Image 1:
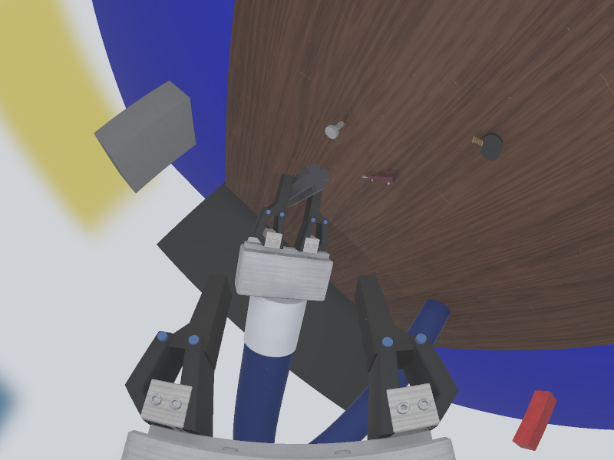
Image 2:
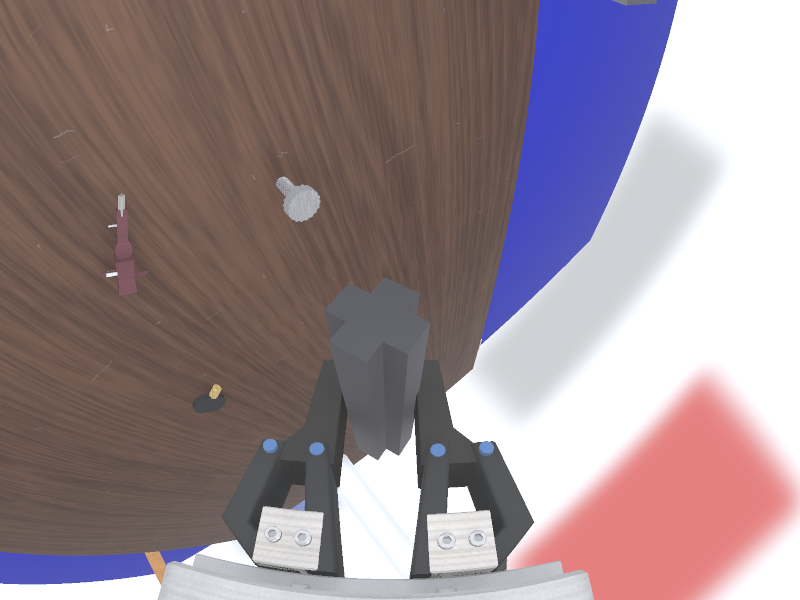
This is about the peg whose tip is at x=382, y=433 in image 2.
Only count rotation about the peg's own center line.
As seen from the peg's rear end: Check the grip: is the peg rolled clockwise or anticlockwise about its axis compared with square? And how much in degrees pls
32° clockwise
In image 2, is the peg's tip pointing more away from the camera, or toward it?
away
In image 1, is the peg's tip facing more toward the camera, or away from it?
toward
